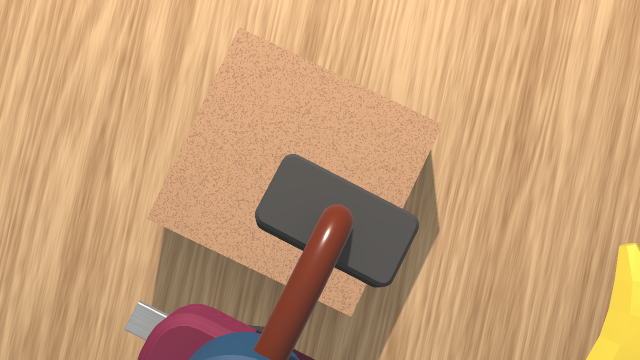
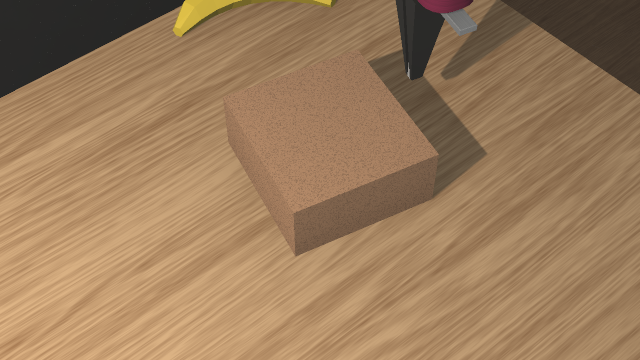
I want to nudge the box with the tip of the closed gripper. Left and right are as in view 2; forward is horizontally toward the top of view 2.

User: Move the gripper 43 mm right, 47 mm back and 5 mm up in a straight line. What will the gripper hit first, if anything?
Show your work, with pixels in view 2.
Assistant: Path of the gripper's tip: (414, 75) to (469, 111)
Height above the table: 44 mm to 49 mm
Nothing is in the way.
Answer: Nothing
